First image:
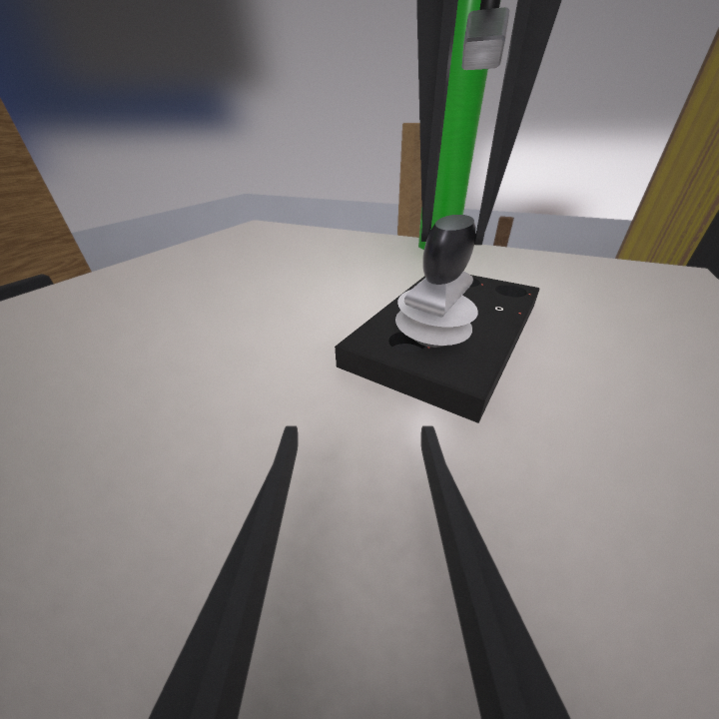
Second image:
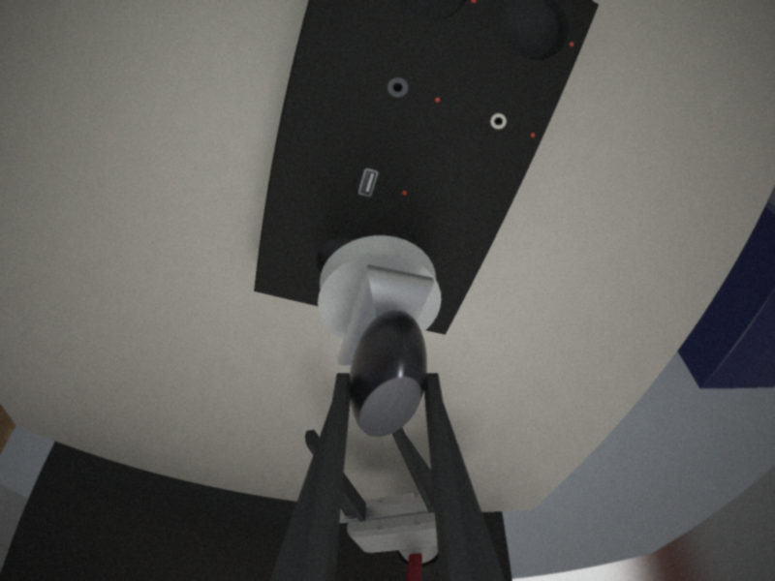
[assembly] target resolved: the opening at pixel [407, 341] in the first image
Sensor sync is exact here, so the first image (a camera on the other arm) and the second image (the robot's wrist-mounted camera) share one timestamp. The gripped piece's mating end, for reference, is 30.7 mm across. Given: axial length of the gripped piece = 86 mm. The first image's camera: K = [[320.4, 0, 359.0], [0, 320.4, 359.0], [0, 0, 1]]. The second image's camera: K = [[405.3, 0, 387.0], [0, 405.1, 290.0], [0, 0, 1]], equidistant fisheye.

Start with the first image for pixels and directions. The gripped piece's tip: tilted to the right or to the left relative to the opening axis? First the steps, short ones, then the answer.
Tip at (430, 336)
50 mm back along its center line: (443, 276)
If it were straight, that would be at (438, 275)
The difference has a component of 5.0 px to the right
At about 1.48 px/mm, that's 5.0 / 1.48 = 3.4 mm
Its rear end leans asin(3.4 / 50) = 4° that way, so its tip points to the left
=> left
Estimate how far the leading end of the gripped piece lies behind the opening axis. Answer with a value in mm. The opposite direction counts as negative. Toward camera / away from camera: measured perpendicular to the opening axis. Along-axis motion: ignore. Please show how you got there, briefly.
The first image: tip at (430, 336), opening at (407, 341)
The second image: tip at (376, 270), opening at (344, 263)
Let g be the gap along the axis, d the offset away from the first image's camera, and s the offset to the right in the first image
s ≈ 17.5 mm
In the first image it looks 5.1 mm out along the axis: 0.84 g + 0.53 d - 0.02 s = 5.1
In the second image it looks 1.3 mm out along the axis: 0.56 g - 0.8 d - 0.23 s = 1.3
Solving: g = 7.4 mm, d = -1.5 mm
=> -1.5
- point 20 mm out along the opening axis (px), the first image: (409, 319)
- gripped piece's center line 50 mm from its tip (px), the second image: (382, 340)
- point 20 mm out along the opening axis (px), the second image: (341, 285)
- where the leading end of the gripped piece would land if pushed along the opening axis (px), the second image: (377, 262)
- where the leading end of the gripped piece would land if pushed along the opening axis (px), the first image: (429, 344)
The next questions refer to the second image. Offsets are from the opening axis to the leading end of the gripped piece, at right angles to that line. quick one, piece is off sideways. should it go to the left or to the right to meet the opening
to the left
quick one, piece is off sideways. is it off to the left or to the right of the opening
to the right
